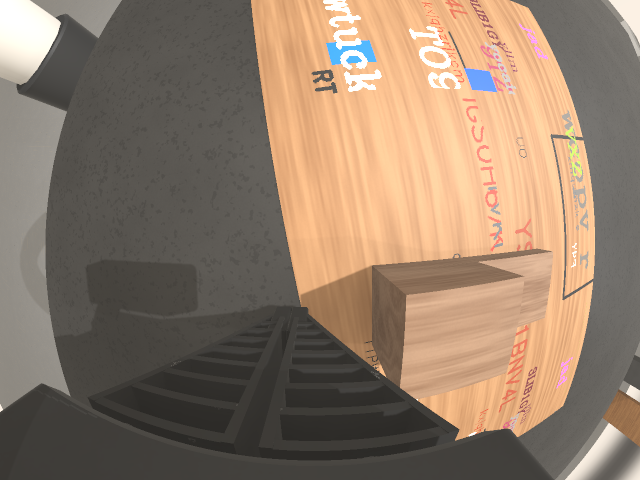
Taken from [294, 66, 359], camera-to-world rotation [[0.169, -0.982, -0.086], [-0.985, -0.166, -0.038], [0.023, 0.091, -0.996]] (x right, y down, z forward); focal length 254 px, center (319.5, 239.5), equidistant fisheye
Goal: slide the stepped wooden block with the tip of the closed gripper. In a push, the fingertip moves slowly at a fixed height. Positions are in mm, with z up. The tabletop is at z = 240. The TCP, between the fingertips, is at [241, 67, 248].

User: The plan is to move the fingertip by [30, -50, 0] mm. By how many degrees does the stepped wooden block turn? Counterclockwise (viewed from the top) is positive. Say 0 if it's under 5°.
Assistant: -8

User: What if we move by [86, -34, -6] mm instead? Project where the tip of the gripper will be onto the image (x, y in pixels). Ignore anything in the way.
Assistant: [392, 161]

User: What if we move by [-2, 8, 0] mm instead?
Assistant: [276, 326]
